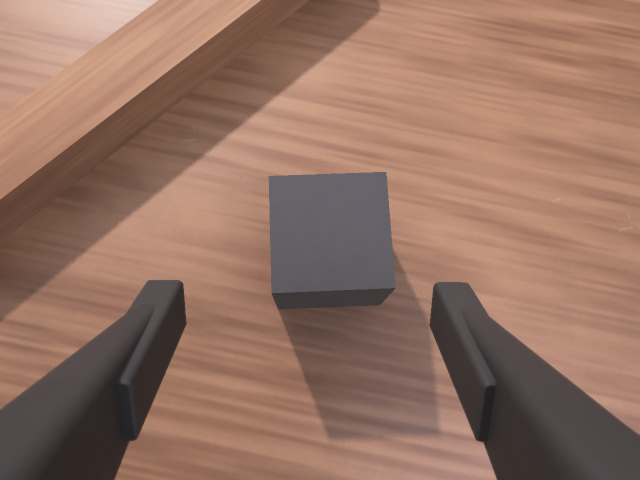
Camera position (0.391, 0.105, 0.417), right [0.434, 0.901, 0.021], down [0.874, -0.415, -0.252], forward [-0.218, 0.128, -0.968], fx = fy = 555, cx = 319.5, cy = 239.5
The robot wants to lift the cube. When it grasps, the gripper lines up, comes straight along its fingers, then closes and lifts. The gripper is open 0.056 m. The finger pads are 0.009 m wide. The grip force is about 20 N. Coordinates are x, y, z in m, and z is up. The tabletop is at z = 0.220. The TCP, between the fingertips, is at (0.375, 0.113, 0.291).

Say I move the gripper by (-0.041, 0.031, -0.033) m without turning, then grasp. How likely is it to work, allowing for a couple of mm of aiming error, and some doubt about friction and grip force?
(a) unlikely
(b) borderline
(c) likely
b

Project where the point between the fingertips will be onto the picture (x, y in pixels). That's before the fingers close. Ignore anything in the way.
(341, 158)
